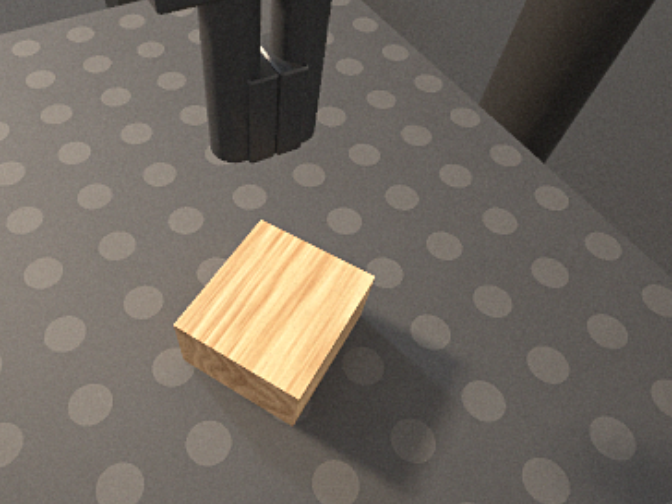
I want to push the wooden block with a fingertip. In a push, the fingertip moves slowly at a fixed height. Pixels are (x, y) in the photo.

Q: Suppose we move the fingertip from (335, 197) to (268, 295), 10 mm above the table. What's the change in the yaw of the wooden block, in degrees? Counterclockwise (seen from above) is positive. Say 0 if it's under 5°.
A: 26
